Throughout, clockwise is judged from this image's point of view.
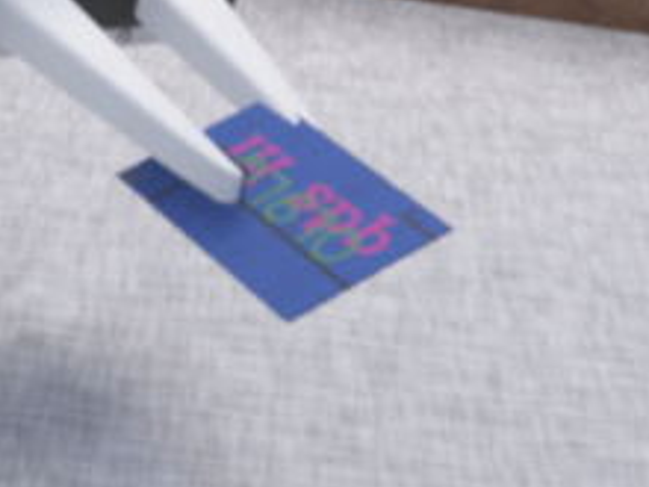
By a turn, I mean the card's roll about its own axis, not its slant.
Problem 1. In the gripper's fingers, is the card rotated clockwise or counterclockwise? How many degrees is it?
21° counterclockwise
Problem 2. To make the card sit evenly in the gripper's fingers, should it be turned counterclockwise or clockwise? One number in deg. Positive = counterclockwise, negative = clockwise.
-21
